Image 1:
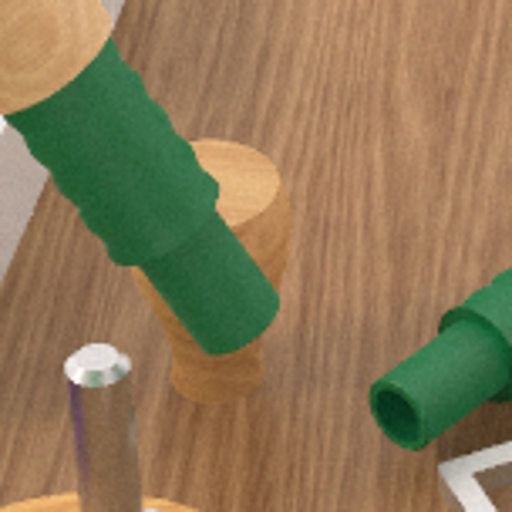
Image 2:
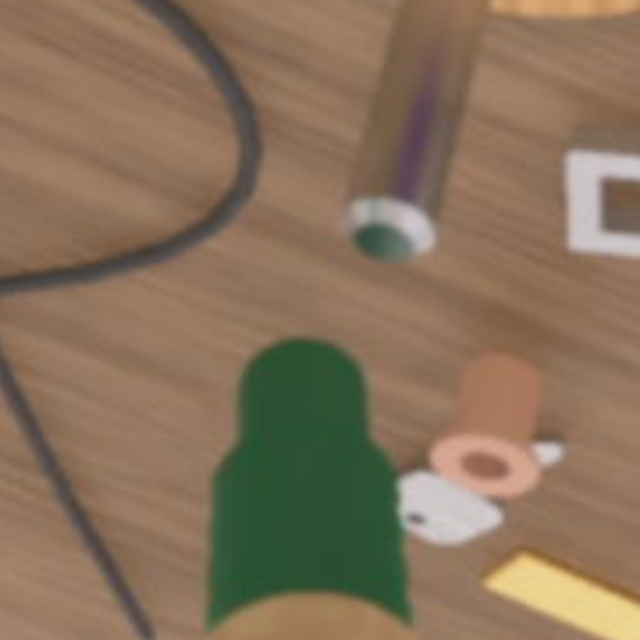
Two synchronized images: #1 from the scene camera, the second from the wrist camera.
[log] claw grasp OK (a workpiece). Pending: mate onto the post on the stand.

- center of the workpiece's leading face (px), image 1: (241, 323)
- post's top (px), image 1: (96, 357)
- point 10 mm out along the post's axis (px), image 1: (91, 303)
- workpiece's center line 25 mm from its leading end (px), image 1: (146, 196)
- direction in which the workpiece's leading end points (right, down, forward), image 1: [0.50, 0.75, 0.44]
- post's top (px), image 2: (383, 242)
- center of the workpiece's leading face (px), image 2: (302, 392)
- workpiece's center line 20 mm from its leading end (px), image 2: (304, 497)
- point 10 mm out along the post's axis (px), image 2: (362, 324)
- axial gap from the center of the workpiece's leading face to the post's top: 6.0 mm
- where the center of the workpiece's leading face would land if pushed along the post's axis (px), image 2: (314, 345)
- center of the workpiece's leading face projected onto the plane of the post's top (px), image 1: (243, 356)
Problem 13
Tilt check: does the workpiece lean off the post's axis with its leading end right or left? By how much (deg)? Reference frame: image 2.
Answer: 9 deg left
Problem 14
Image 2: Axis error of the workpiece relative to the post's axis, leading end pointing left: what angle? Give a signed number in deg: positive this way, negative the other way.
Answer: 9
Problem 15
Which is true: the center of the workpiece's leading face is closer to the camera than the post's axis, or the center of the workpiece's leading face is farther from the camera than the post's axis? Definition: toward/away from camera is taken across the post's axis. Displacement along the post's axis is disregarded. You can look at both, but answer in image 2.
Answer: farther
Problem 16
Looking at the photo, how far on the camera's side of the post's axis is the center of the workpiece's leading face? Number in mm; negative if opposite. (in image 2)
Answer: -20.7
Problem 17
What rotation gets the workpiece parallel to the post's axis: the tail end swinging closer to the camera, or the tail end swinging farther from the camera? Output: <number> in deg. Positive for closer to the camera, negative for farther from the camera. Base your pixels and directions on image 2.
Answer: -28
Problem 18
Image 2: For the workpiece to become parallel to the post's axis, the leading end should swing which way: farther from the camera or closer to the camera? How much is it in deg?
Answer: 28 deg closer
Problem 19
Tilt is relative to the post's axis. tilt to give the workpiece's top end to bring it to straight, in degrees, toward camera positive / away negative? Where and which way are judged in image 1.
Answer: +8°
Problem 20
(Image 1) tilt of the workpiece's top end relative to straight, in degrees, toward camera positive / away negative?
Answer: -8°
